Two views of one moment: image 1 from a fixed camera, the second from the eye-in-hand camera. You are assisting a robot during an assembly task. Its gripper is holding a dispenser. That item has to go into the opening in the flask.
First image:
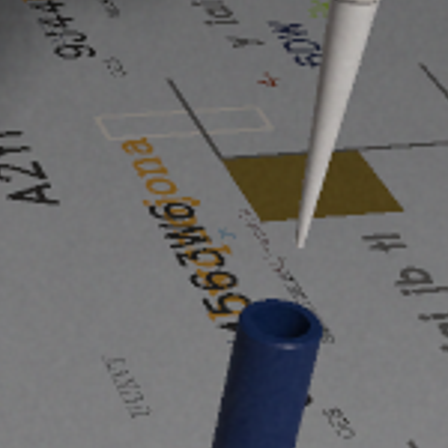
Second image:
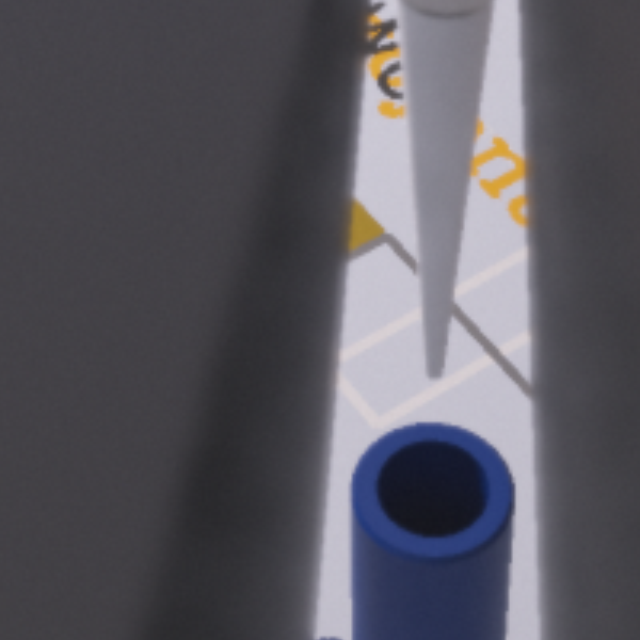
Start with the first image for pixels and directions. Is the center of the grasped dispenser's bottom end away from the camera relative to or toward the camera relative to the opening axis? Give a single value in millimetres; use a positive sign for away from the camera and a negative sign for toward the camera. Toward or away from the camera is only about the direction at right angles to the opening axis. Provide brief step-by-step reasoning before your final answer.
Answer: The first image: tip at (298, 245), opening at (281, 321)
The second image: tip at (434, 372), opening at (432, 488)
Let g be the gap along the axis, d the offset away from the first image's camera, and s the offset to the right in the first image
s ≈ 0.1 mm
In the first image it looks 10.6 mm out along the axis: 0.83 g + 0.55 d = 10.6
In the second image it looks 7.6 mm out along the axis: 0.57 g - 0.81 d - 0.14 s = 7.6
Solving: g = 13.0 mm, d = -0.3 mm
Final answer: -0.3
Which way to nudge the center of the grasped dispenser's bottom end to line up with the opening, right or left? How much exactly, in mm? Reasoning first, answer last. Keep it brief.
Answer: Tip at (298, 245), opening at (281, 321)
Gap along the axis ≈ 13.0 mm
Pushed straight in, it lands at (281, 323)
Its miss has a component of 0.4 px right
Scale that way ≈ 7.14 px/mm
Offset = 0.4 / 7.14 = 0.1 mm
Final answer: left, 0.1 mm
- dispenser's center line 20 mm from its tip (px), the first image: (328, 115)
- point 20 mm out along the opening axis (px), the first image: (308, 199)
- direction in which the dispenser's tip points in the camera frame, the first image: [-0.07, 0.75, 0.66]
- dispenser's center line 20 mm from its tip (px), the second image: (440, 176)
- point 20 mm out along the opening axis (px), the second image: (437, 311)
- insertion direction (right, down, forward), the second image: [0.02, 0.78, 0.62]
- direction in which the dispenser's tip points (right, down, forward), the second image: [0.02, 0.78, 0.62]
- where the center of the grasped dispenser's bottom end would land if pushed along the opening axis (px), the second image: (431, 483)
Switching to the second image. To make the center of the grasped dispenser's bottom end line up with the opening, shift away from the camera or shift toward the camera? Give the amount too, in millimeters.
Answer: toward, 0.3 mm
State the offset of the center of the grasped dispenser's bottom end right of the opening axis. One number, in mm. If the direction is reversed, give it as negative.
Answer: -0.1
